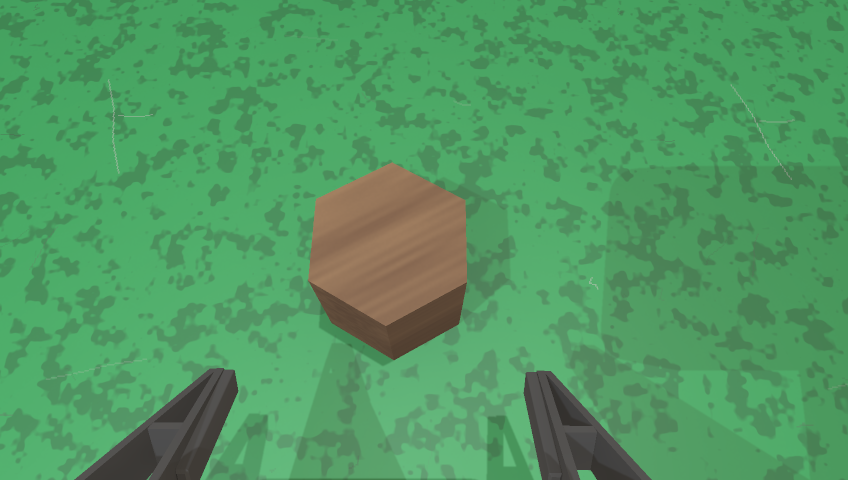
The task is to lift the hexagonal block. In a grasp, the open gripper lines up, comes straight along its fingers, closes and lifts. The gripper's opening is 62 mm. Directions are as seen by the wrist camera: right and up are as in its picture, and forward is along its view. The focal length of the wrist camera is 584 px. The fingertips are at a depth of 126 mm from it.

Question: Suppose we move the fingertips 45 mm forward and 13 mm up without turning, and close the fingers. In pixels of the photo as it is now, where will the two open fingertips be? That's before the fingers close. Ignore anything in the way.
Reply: (286, 300) and (498, 301)

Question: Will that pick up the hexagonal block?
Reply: Yes.

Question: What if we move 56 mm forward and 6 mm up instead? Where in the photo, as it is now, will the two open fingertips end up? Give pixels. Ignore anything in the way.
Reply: (294, 317) and (493, 319)

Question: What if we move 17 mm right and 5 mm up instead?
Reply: (314, 355) and (602, 358)

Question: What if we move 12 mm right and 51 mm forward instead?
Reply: (329, 339) and (533, 340)

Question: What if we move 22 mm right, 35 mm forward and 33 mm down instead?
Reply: (356, 467) and (581, 469)

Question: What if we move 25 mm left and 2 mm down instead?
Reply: (122, 388) and (409, 391)

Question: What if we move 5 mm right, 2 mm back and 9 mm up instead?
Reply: (257, 341) and (549, 343)

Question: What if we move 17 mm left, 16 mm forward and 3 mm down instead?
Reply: (189, 377) and (444, 379)
